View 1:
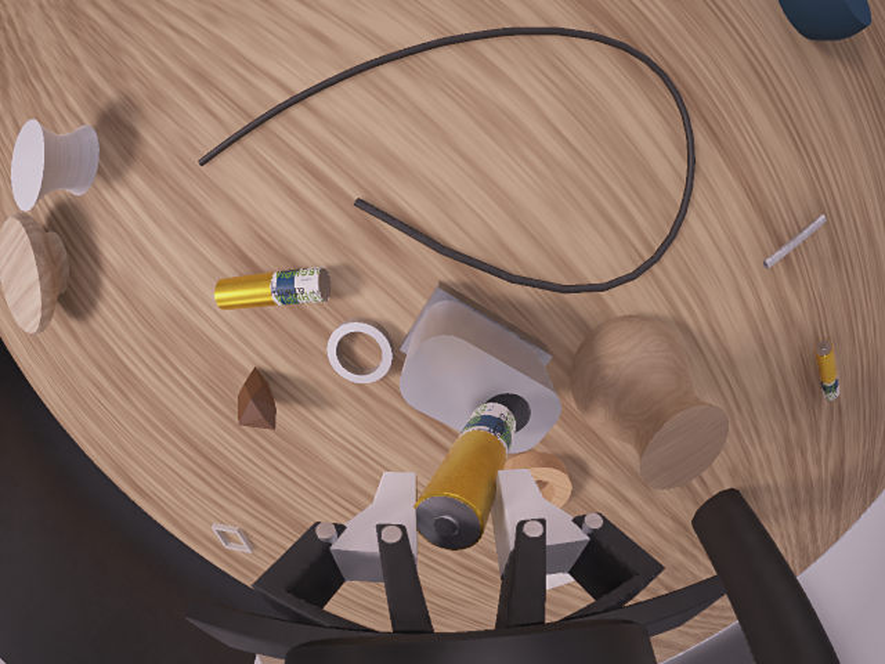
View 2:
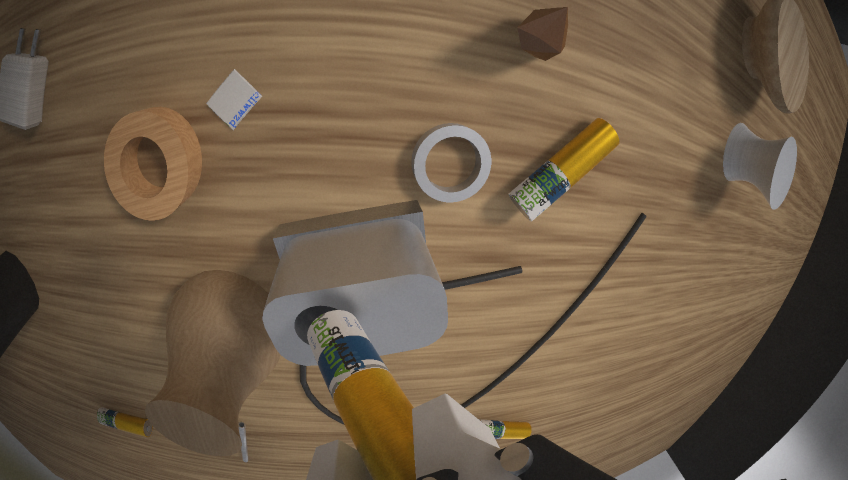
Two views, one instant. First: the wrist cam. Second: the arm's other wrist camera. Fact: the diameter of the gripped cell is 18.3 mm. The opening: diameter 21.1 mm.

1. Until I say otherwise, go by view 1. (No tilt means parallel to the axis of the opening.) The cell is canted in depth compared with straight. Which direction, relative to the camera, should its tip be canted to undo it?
Toward the camera
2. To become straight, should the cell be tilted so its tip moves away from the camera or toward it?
It should be tilted so its tip moves toward the camera.
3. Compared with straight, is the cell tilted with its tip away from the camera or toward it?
It's tilted with its tip away from the camera.
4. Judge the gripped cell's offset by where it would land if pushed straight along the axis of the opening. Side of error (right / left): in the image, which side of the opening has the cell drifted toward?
Left
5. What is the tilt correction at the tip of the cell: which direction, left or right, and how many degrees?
Left, 12°
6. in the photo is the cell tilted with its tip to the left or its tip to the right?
right
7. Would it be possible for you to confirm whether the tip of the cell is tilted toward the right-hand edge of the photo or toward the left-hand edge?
It is tilted toward the right-hand edge.
